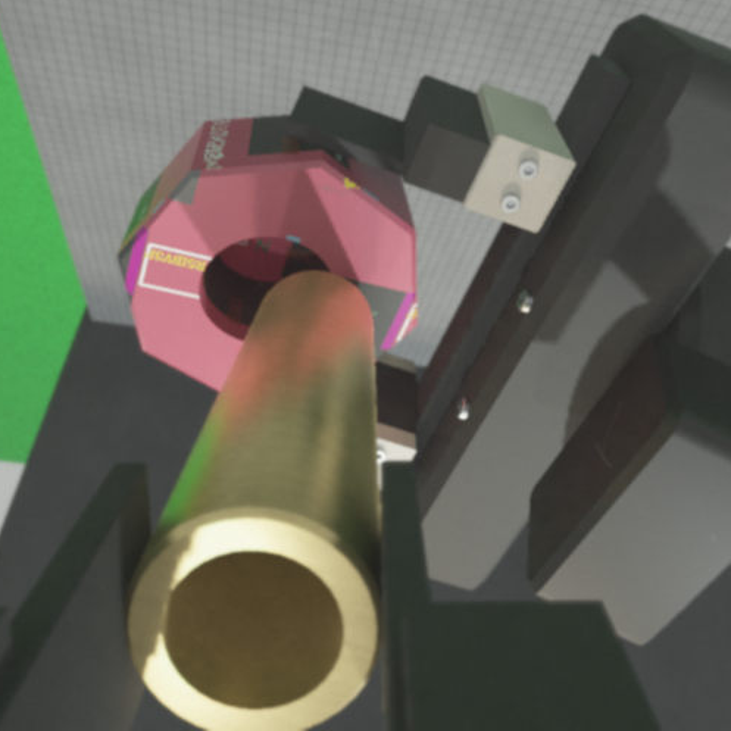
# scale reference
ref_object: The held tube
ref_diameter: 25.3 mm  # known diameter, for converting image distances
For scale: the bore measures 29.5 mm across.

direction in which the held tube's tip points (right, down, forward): [0.00, -0.17, 0.99]
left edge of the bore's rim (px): [198, 293]
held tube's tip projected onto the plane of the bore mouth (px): [314, 313]

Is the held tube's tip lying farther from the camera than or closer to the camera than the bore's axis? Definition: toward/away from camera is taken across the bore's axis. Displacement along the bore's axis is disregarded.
farther
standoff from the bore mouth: 5 mm

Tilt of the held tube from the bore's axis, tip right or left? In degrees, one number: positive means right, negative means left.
6

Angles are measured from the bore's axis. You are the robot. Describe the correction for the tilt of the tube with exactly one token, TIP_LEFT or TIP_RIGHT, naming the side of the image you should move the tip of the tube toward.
TIP_LEFT

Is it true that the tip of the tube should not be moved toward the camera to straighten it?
No
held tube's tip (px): [315, 327]
